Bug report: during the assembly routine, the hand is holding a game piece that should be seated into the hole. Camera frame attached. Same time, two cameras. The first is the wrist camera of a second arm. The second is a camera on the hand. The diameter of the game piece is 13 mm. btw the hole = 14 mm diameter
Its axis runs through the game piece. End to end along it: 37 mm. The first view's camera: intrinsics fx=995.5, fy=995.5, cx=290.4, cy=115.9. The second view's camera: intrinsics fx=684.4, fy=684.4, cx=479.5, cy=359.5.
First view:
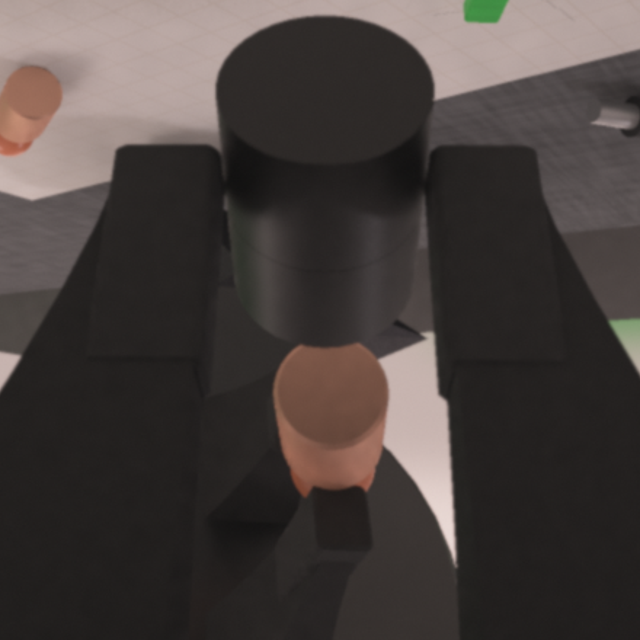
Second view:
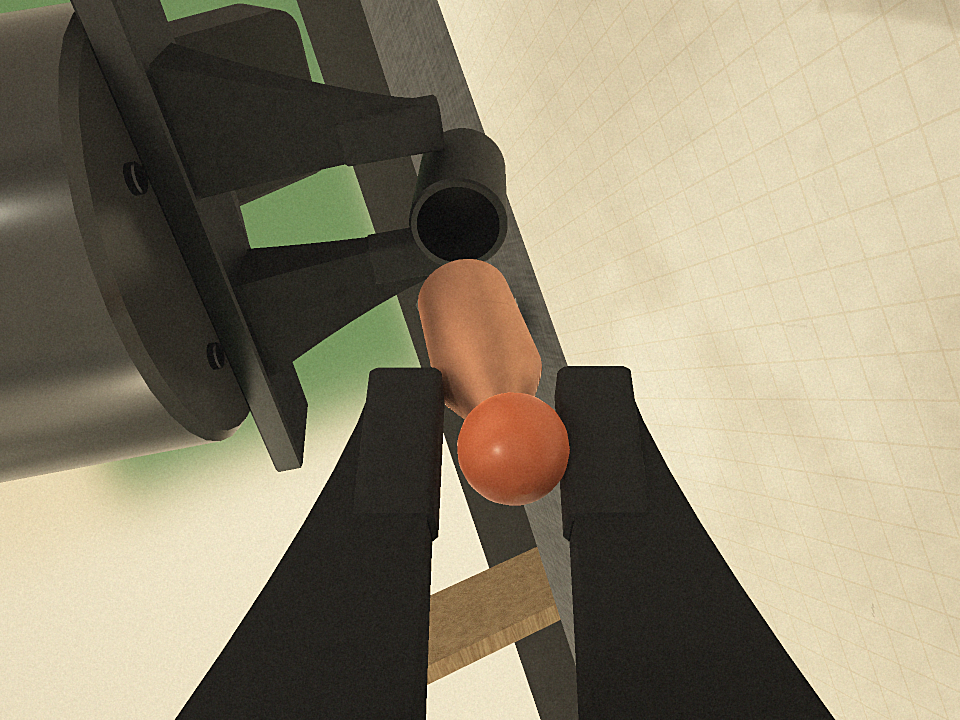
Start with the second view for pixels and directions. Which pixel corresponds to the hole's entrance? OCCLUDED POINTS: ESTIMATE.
[458, 226]
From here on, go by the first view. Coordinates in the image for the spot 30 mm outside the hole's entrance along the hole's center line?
[324, 429]
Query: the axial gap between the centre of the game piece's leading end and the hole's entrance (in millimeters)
24
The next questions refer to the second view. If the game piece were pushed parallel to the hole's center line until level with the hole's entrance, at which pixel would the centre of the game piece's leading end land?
[468, 220]
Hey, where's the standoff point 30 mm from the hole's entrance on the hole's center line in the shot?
[449, 328]
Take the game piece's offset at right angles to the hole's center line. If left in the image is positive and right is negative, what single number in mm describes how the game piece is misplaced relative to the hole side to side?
-2 mm
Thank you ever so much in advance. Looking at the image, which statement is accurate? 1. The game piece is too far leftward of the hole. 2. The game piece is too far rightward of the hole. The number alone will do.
2
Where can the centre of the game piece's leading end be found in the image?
[463, 299]
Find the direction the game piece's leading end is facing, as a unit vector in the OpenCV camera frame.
[-0.18, -0.57, 0.80]
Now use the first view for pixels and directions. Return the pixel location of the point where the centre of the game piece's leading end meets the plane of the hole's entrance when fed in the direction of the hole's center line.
[332, 256]
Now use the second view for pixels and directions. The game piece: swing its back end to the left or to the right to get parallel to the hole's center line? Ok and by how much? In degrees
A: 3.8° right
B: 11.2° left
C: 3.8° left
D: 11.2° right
B
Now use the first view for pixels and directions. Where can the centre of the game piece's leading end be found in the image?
[331, 390]
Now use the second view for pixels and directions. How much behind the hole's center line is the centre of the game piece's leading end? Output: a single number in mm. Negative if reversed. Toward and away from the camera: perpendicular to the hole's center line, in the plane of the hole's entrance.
-1
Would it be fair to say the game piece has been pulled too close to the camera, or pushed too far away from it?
pulled
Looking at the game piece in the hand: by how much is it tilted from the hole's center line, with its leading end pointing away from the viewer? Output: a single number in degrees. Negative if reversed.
3.1
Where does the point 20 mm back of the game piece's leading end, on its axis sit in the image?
[492, 384]
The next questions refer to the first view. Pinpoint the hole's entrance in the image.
[324, 272]
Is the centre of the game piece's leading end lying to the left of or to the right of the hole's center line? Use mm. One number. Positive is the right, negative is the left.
1
